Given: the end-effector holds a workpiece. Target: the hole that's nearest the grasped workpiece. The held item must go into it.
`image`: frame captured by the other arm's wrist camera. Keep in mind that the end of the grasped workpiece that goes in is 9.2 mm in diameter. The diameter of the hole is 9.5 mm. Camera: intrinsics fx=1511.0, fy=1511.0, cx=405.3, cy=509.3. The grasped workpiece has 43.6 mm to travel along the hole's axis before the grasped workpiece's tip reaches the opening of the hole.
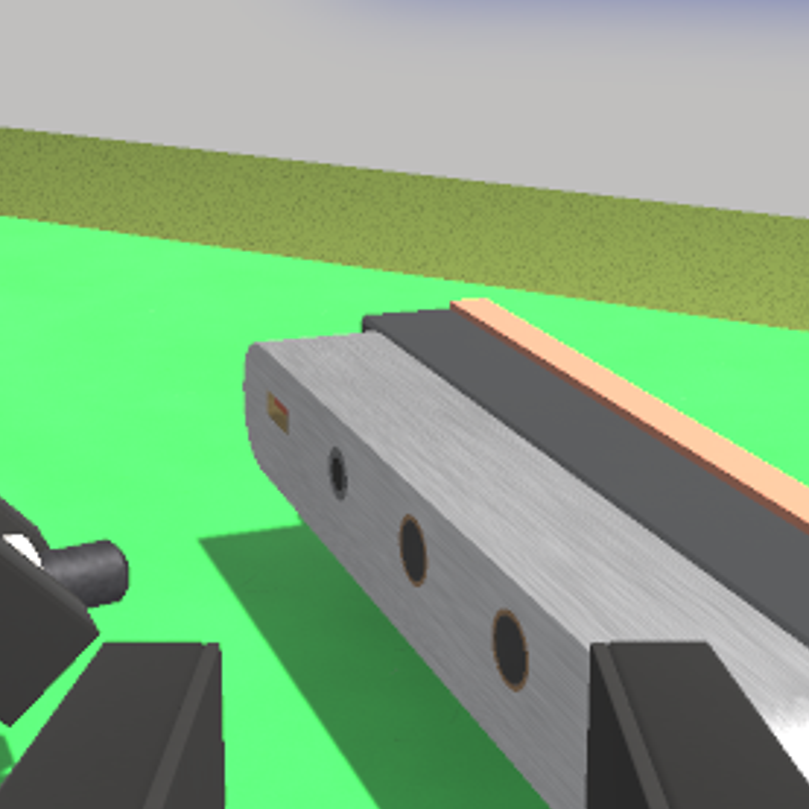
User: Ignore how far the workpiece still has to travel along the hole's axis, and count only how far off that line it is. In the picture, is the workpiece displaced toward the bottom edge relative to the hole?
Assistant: No
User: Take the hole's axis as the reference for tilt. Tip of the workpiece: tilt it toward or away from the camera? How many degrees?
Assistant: Toward, 13.5°
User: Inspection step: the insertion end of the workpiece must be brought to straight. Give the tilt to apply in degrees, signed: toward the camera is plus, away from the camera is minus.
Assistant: 13.5°
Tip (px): (120, 568)
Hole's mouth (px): (413, 550)
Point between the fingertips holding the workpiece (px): (24, 619)
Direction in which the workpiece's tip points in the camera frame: [0.81, -0.17, 0.56]
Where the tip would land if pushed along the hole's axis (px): (403, 529)
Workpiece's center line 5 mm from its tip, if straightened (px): (85, 573)
